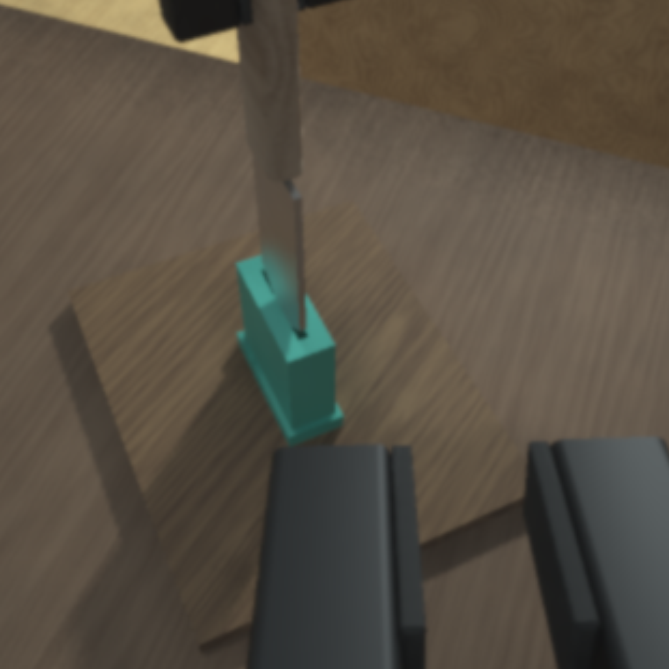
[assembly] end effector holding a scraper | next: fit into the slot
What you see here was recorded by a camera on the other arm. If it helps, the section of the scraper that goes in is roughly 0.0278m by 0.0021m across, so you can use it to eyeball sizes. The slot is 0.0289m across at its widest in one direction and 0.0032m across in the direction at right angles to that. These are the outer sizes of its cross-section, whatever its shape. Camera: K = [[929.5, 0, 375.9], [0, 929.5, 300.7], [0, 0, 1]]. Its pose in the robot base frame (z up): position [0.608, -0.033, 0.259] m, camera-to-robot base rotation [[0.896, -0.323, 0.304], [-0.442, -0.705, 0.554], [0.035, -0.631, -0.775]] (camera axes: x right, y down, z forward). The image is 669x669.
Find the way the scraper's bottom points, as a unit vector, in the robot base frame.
[0.00, 0.00, -1.00]

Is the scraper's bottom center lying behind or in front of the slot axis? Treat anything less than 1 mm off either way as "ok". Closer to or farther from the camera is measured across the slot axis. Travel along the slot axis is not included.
in front
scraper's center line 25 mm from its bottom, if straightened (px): (281, 253)

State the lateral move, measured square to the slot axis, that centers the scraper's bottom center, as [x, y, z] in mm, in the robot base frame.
[1.1, 3.4, 0.0]
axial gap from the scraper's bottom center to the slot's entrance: 0 mm
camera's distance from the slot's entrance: 27.3 cm
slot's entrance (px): (283, 302)
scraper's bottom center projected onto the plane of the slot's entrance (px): (284, 312)

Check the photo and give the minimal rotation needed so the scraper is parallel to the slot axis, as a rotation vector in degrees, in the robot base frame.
[0, 0, 0]
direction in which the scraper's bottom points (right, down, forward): [-0.04, 0.63, 0.77]
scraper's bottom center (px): (284, 311)

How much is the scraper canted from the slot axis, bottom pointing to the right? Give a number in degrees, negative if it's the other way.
0
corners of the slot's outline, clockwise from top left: (260, 270), (270, 267), (308, 336), (298, 340)

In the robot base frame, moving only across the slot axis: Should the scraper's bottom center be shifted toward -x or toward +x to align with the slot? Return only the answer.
+x

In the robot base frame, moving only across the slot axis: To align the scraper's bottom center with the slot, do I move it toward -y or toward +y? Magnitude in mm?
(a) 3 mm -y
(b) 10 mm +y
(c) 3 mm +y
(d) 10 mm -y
c
